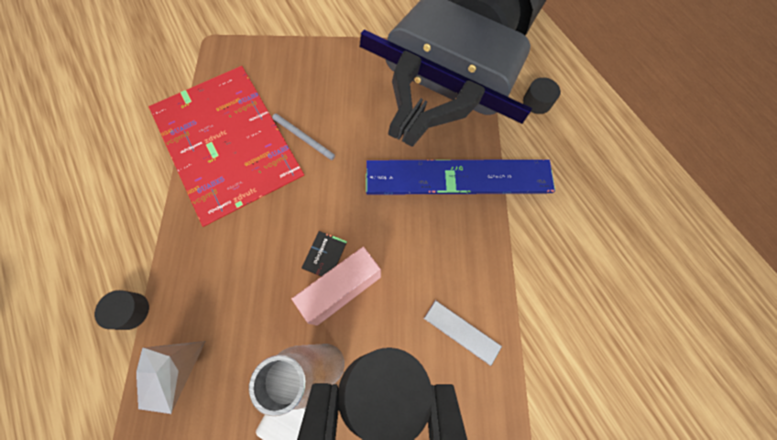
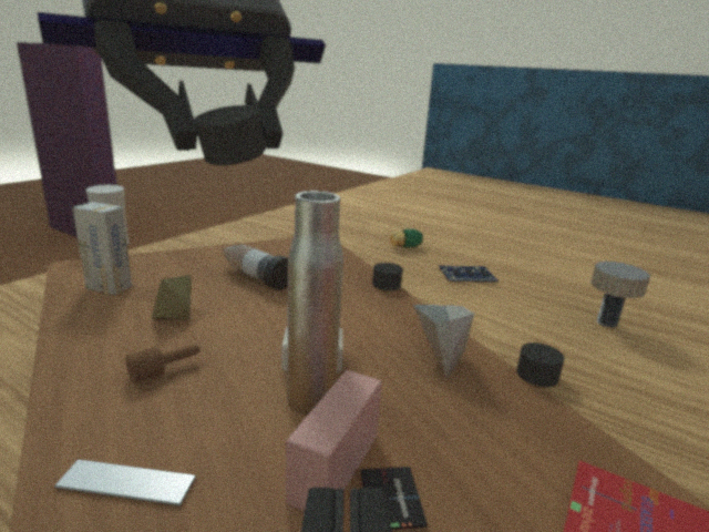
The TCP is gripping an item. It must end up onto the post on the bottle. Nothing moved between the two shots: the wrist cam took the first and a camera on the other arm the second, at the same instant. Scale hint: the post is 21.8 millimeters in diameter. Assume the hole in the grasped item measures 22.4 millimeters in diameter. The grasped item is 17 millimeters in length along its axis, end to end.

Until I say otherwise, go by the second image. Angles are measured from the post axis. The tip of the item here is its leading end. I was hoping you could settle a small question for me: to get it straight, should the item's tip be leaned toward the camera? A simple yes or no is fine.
Yes
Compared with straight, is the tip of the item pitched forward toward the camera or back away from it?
The tip is pitched back away from the camera.
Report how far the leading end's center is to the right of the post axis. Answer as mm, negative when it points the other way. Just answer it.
-36.9
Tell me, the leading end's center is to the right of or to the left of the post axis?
Left
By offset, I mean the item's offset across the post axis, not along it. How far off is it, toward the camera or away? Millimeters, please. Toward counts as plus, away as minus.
+12.8 mm
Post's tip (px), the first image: [276, 385]
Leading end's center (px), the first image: [376, 394]
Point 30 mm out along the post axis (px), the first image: [248, 396]
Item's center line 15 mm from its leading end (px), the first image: [388, 395]
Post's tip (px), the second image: [317, 196]
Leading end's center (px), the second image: [235, 153]
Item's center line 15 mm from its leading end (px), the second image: [226, 118]
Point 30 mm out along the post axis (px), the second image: [319, 132]
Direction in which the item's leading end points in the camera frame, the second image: [0.10, 0.82, 0.56]
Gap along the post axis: 21.0 mm
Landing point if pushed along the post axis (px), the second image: [237, 201]
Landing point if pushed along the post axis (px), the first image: [377, 386]
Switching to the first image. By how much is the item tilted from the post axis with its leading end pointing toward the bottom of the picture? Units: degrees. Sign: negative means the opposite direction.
7
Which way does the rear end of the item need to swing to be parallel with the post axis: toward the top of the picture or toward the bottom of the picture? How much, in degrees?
Down, 7°
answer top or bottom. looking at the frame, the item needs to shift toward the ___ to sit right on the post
top
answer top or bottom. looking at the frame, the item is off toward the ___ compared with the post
bottom
